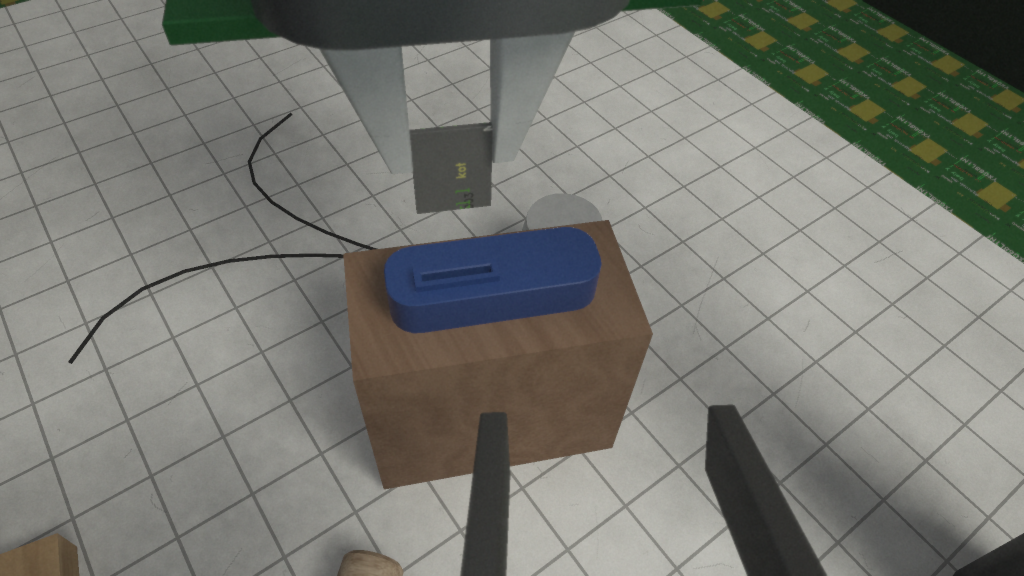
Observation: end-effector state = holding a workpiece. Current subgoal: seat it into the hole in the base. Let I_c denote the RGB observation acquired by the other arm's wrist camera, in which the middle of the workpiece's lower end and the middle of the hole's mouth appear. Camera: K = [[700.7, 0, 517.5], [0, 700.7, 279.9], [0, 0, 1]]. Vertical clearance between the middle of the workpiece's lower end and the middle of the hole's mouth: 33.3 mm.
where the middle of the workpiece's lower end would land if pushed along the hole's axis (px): [456, 272]
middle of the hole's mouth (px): [456, 272]
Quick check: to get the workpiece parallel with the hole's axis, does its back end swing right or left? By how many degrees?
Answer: 0°
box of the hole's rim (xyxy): [421, 264, 491, 280]
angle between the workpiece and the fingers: 2°
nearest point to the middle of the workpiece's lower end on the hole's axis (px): [453, 208]
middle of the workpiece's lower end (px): [453, 208]
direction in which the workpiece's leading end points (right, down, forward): [-0.04, 0.64, 0.76]
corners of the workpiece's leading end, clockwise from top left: [416, 210], [489, 201], [491, 206], [416, 214]
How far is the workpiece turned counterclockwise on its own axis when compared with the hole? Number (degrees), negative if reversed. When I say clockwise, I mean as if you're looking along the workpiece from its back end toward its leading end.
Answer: 0
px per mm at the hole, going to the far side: 2.2
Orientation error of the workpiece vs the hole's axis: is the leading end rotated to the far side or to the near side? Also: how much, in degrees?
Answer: 2° to the near side
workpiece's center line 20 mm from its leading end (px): [452, 160]
